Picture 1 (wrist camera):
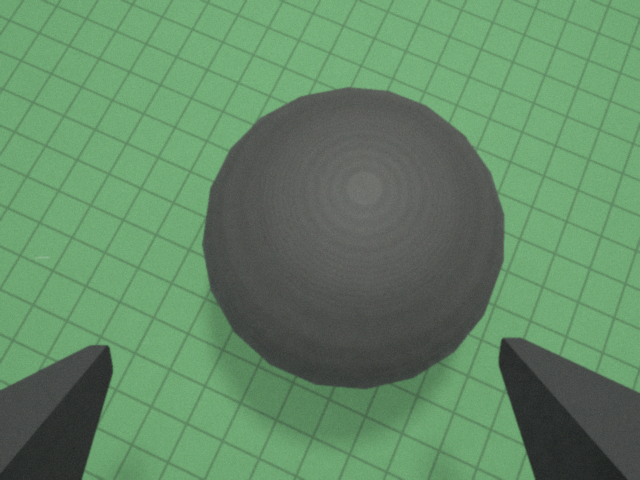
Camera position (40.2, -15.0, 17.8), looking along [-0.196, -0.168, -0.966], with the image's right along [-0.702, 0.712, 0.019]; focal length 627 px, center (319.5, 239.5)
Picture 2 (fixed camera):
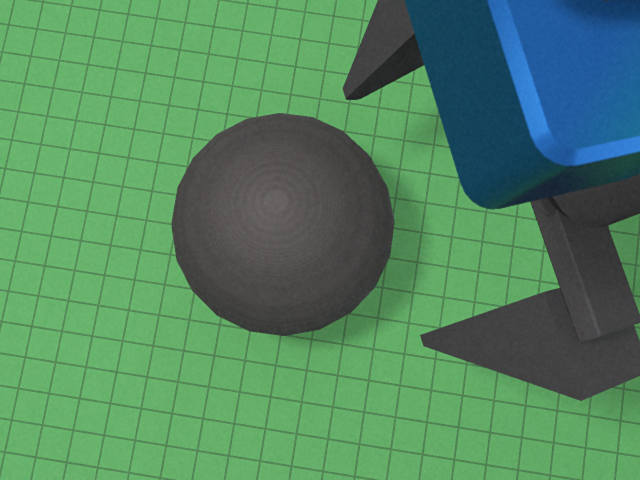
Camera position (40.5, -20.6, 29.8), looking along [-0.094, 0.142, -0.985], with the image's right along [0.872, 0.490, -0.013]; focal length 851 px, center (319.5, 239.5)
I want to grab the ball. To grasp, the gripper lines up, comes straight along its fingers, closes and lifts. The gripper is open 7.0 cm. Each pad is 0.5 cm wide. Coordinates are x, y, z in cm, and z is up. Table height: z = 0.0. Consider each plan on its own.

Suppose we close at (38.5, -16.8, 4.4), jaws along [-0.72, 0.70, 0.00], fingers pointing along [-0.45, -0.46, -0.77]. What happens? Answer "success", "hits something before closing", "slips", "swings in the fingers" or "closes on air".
hits something before closing

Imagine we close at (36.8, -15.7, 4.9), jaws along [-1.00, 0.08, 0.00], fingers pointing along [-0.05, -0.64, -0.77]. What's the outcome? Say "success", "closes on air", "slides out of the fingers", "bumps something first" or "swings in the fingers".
slides out of the fingers
